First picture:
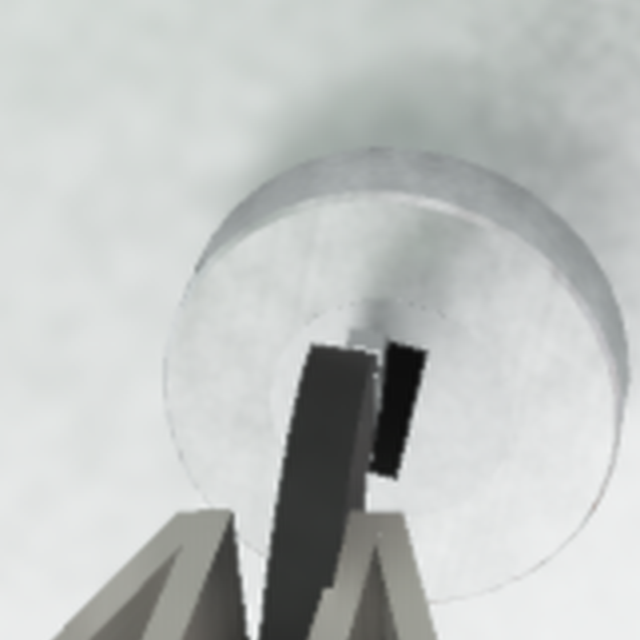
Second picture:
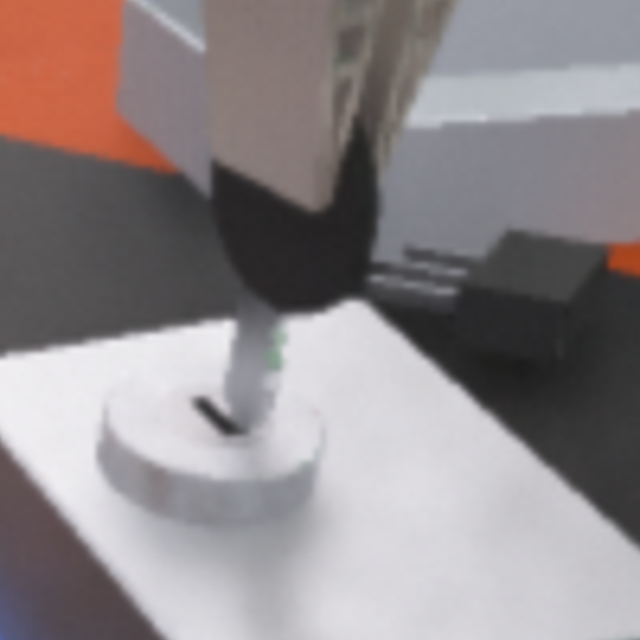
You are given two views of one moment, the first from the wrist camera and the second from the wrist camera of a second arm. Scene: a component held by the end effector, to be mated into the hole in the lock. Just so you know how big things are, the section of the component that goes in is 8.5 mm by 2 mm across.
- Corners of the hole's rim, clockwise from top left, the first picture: [386, 339], [429, 350], [397, 480], [356, 469]
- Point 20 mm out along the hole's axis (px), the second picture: [245, 268]

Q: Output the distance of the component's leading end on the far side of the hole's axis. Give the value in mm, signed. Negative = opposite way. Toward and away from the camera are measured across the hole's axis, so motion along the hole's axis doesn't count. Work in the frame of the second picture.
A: -1.7
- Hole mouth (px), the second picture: [215, 416]
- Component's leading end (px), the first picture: [368, 351]
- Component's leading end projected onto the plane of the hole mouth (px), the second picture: [244, 429]
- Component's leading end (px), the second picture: [245, 427]
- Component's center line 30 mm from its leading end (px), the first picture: [313, 605]

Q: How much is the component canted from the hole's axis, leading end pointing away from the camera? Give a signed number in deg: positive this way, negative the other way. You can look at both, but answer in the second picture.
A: 3

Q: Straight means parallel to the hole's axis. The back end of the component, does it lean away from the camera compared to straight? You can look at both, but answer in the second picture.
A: No
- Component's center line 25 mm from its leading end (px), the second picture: [282, 244]

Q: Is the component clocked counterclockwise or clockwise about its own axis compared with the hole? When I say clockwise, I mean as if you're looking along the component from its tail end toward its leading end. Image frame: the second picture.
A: Counterclockwise

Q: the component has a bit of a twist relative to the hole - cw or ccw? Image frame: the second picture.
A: ccw
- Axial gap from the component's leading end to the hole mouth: 0.2 mm

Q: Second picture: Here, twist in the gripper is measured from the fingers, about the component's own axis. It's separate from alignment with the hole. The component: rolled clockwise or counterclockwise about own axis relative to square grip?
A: Clockwise
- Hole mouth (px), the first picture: [392, 411]
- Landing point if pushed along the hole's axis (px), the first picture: [369, 349]
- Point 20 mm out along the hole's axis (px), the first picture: [342, 582]
